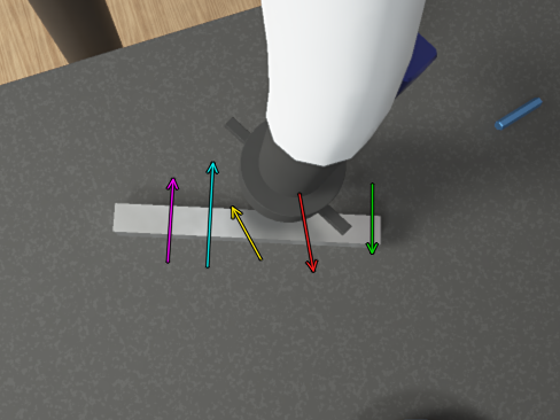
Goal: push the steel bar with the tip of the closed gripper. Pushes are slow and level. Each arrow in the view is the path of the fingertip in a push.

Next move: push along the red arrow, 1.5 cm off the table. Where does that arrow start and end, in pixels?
From (299, 194) to (313, 270)

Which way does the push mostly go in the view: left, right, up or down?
down

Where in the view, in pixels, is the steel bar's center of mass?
(245, 226)

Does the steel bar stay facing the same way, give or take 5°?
No
